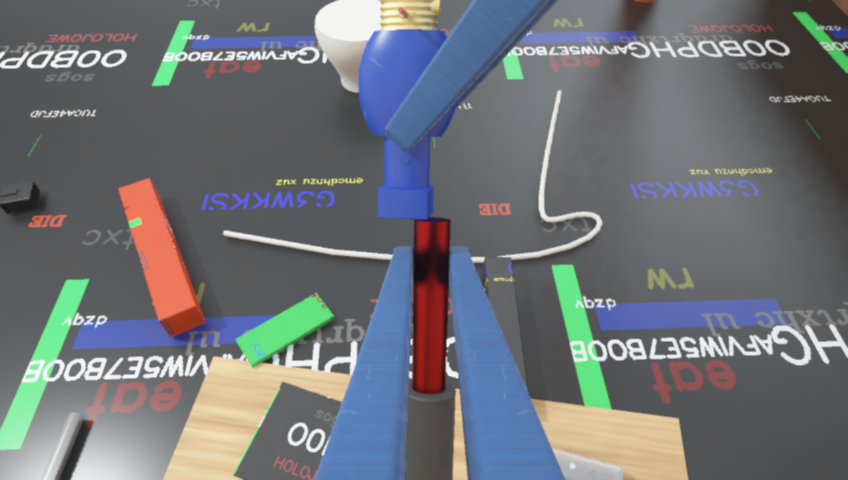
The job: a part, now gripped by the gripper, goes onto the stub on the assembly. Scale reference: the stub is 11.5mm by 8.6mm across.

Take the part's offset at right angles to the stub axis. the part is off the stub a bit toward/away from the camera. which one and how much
away, 4 mm
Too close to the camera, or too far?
Too far.
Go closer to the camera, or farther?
Closer.
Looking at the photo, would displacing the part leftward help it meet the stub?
No
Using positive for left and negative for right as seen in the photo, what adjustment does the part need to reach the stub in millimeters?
-8 mm
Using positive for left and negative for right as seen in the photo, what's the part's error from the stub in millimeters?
+8 mm
